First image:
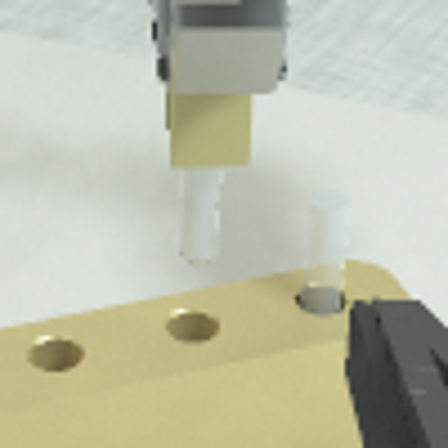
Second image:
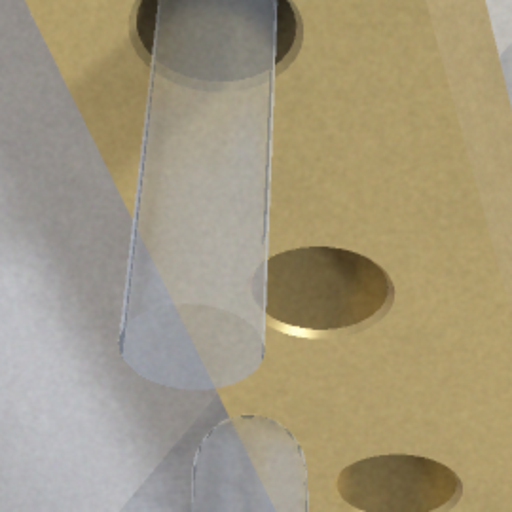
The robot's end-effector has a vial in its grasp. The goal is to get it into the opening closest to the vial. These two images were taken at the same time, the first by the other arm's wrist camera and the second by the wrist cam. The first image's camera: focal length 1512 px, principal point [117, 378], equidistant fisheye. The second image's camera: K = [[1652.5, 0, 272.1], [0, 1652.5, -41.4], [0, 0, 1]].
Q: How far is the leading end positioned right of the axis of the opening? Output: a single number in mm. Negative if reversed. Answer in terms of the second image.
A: -5.2

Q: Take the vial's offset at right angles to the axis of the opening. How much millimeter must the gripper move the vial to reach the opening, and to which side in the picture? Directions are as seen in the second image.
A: 5.2 mm to the right

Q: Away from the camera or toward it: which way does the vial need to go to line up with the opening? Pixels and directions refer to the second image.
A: away

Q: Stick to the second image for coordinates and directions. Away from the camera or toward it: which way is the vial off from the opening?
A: toward

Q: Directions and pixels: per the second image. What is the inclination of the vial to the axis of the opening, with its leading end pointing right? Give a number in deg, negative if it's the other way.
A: -2

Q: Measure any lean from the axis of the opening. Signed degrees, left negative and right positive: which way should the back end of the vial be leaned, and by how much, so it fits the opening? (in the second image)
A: -2°
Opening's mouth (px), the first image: [192, 325]
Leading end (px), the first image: [197, 261]
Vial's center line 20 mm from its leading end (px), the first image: [200, 184]
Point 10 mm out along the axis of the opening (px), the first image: [193, 287]
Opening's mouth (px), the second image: [319, 294]
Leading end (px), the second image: [249, 424]
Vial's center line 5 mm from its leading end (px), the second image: [249, 484]
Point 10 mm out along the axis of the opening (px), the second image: [318, 400]
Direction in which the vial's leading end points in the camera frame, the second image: [-0.01, -0.66, 0.75]
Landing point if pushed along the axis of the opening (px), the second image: [255, 283]
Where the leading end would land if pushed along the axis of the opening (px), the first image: [195, 310]

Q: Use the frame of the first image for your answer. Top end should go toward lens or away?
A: away
